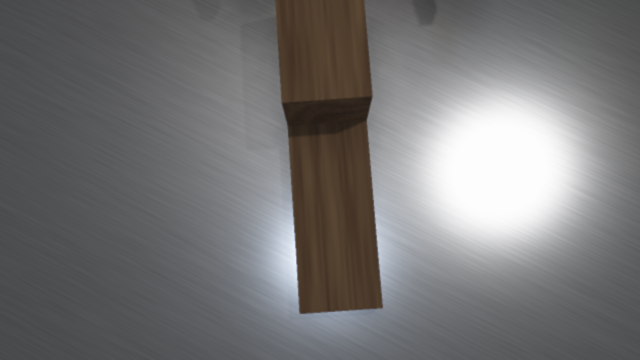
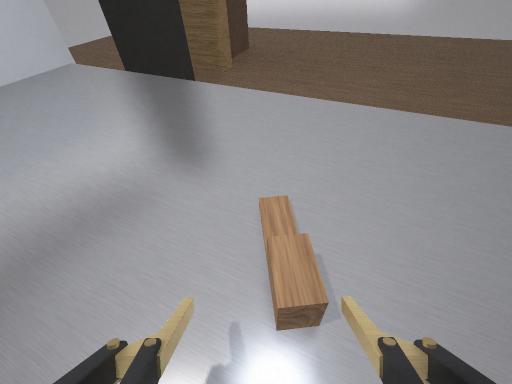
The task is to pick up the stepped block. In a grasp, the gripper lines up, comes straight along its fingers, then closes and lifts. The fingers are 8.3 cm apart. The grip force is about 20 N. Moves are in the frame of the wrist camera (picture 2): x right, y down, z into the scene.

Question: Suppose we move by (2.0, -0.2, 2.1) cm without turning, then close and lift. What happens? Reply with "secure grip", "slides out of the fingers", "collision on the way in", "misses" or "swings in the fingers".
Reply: secure grip

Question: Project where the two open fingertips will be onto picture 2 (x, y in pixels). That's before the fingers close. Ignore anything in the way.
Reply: (232, 286) and (361, 285)
